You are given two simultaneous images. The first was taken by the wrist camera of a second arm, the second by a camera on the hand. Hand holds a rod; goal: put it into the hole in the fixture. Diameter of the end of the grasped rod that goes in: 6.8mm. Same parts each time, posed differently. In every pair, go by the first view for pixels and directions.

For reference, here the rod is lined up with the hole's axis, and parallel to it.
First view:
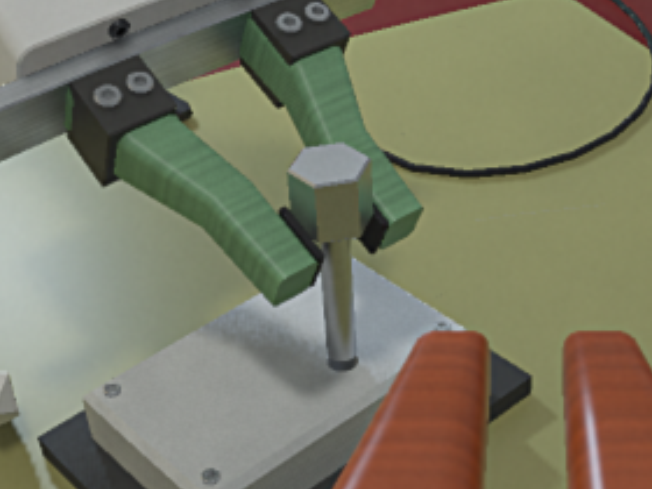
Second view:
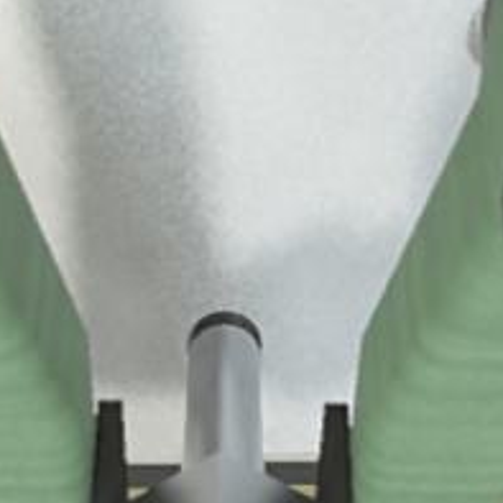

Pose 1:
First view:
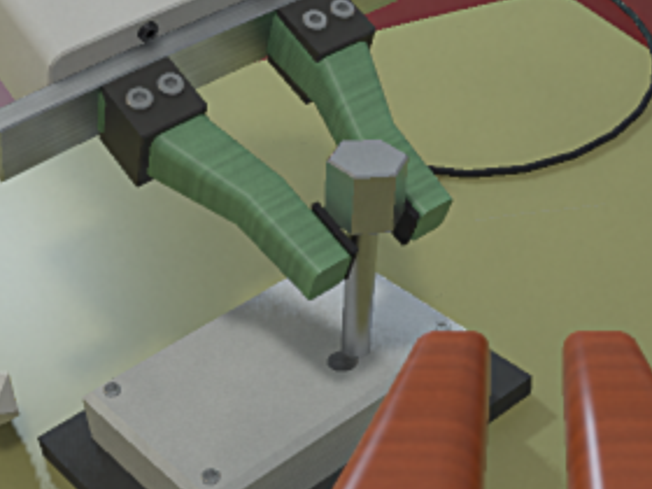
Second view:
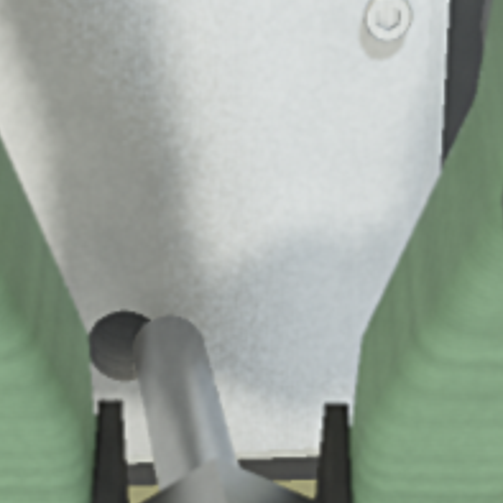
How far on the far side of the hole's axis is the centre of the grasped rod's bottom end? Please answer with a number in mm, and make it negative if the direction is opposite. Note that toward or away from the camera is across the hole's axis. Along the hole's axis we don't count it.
2.7

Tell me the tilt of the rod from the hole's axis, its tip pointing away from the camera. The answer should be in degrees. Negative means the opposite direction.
-2.2

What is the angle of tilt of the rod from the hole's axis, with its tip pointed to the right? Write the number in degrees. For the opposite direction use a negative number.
-5.6
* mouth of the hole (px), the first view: (342, 361)
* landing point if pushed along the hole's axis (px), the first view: (355, 352)

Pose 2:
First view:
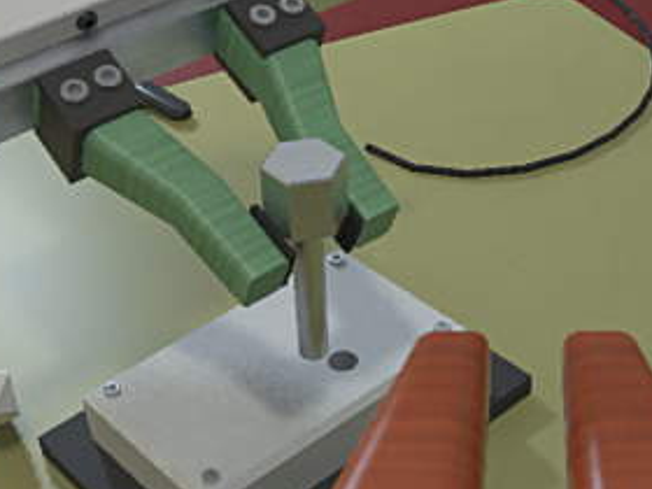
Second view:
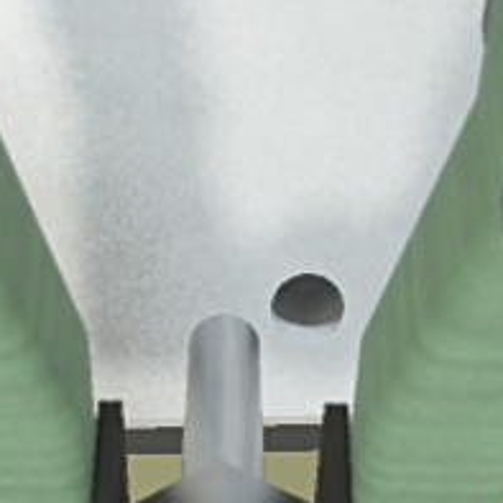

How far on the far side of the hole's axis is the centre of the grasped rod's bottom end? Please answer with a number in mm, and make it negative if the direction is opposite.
-5.2

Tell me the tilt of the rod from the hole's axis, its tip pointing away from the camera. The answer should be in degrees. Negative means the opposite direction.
1.9

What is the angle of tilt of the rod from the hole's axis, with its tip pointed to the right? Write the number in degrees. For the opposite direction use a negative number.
-1.4
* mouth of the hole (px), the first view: (342, 361)
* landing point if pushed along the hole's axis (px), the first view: (316, 378)

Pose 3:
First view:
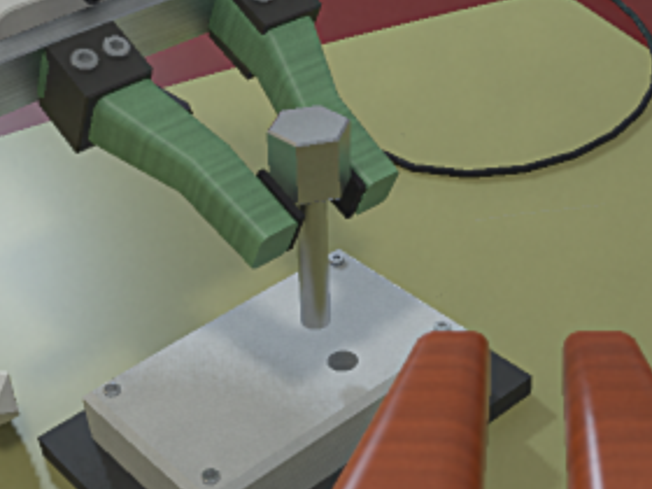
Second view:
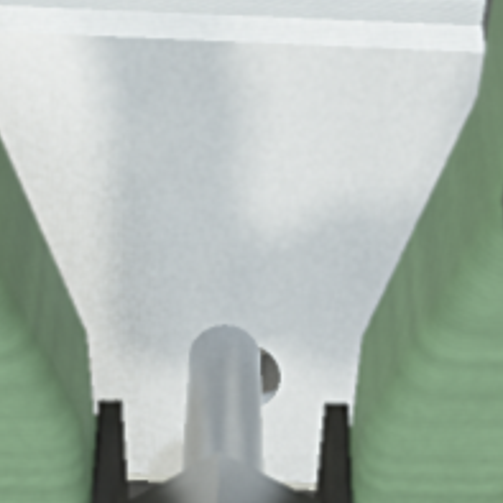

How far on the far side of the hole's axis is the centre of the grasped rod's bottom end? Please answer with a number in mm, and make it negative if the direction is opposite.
3.7

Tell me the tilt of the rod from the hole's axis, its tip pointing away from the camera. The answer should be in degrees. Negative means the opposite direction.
-1.3

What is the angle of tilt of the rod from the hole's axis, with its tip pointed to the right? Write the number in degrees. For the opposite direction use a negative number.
-1.9
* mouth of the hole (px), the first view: (342, 361)
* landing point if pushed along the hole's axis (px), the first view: (318, 352)
